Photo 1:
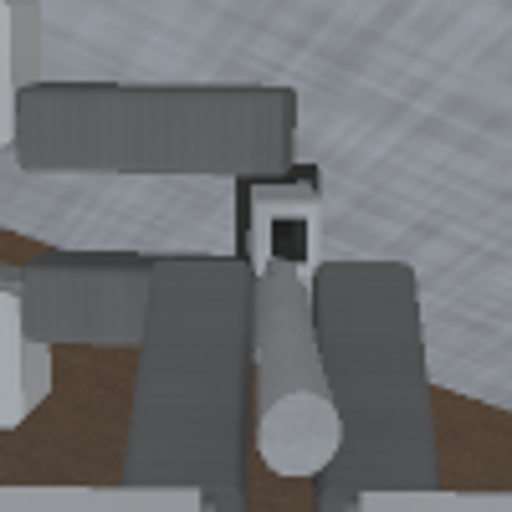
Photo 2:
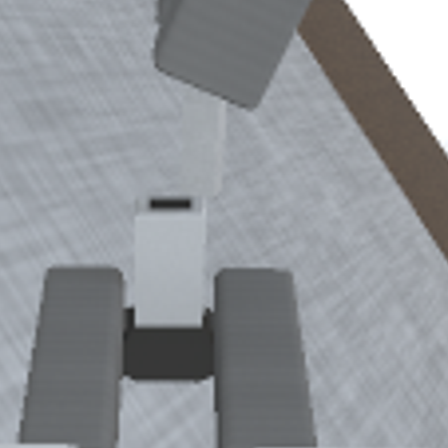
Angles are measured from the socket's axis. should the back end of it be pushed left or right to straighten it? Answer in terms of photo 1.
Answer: right

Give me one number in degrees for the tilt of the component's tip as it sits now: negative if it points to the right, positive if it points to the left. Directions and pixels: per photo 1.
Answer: -2°

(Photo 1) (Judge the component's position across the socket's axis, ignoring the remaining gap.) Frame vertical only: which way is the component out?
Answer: Toward the bottom

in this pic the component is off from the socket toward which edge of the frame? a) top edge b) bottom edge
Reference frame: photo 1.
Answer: b

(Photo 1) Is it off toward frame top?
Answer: No

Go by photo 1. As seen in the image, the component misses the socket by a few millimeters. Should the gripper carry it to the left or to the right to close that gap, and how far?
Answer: To the right, 1.7 mm

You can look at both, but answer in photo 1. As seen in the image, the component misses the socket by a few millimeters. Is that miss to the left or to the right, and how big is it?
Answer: To the left, 1.7 mm
